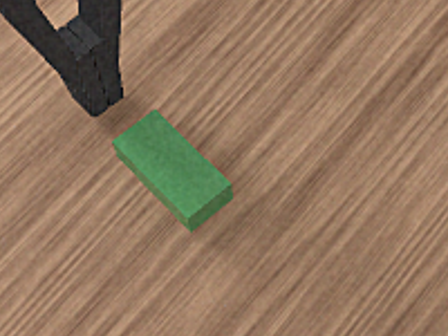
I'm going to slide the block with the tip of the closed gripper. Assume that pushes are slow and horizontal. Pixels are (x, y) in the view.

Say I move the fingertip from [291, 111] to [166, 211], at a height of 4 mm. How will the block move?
It slides, and turns clockwise by about 60° (seen from above).
